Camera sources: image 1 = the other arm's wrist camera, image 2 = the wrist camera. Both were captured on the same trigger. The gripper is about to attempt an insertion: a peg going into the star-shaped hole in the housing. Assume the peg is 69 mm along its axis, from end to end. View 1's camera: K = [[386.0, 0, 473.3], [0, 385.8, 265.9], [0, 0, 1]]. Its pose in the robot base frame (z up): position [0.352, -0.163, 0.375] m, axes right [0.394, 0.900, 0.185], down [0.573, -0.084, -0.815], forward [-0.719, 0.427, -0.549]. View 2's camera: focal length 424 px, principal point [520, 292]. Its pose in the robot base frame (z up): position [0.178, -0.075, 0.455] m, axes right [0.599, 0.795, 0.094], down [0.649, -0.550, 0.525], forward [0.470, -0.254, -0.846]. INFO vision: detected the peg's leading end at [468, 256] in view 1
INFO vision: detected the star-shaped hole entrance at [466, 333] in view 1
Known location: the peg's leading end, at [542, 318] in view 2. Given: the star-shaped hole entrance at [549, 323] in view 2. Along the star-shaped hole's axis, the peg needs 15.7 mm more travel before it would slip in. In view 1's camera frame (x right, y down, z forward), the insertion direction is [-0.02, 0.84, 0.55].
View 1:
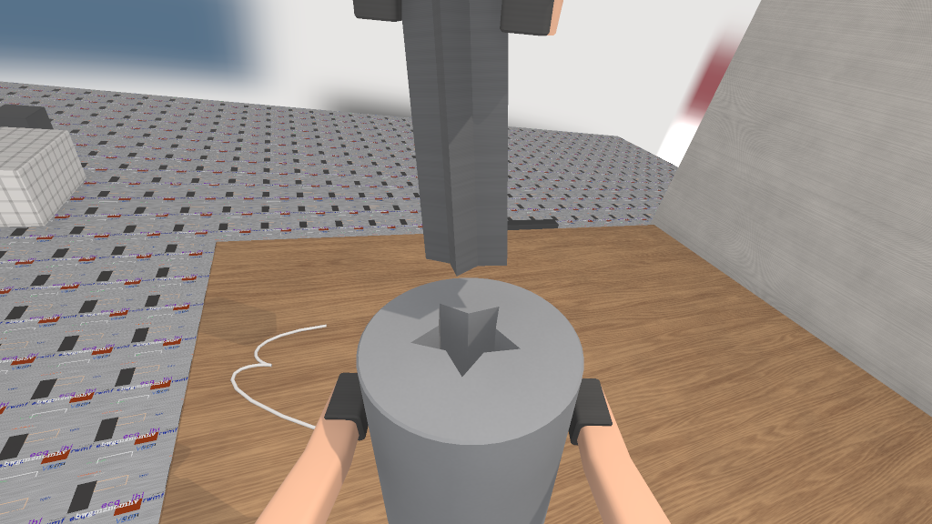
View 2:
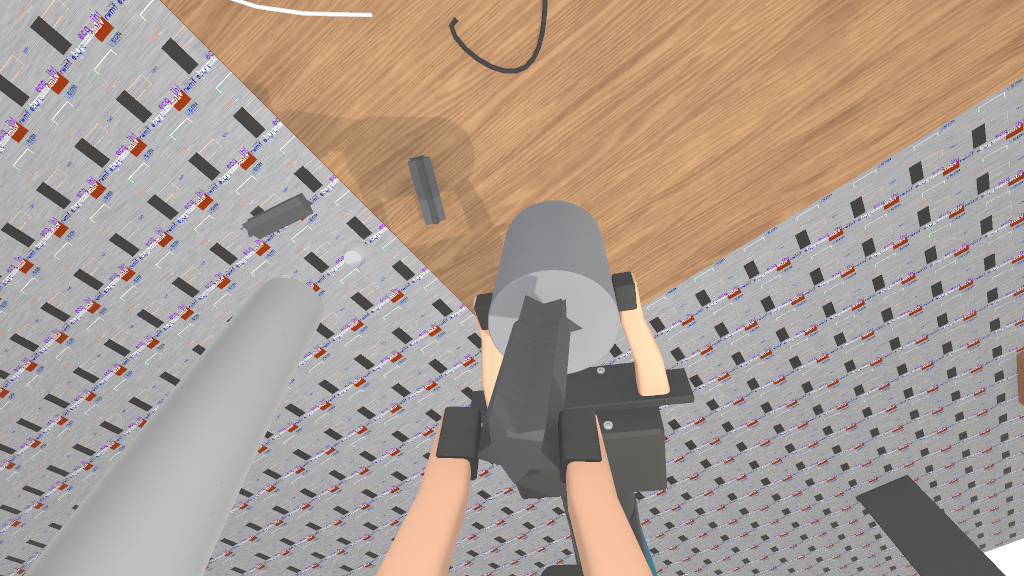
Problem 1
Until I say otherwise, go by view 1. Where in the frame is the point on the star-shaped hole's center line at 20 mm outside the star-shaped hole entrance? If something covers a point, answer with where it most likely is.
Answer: [467, 273]
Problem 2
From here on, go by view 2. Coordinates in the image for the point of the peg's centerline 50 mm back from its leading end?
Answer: [525, 403]
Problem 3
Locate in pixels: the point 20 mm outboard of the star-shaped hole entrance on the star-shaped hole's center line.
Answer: [548, 353]
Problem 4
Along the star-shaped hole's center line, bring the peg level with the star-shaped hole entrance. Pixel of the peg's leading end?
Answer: [543, 296]
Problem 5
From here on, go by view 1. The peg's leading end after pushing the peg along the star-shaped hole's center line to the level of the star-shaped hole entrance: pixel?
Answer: [468, 299]
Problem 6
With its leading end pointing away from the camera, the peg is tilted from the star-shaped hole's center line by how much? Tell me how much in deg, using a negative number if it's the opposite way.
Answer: -6
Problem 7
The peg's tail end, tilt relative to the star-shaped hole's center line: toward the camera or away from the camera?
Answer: away
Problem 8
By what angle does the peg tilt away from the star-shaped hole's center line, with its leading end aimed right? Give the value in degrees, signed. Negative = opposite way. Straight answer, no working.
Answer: 3
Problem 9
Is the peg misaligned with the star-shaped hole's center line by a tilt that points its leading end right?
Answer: yes
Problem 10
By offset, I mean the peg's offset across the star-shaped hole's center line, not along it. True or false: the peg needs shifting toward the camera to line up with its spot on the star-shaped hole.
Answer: True
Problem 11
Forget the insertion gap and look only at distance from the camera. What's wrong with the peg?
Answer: Too far from the camera.
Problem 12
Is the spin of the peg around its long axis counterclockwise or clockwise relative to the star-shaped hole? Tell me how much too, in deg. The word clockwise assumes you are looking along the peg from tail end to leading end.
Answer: clockwise, 11 degrees
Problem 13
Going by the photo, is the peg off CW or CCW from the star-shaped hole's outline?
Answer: It's off 11° CW.
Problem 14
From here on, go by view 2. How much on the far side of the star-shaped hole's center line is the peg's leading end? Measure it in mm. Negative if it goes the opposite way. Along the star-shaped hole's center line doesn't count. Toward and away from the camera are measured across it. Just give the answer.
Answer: -14.6
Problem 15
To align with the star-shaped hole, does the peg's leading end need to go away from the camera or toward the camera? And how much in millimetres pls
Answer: away, 14.6 mm
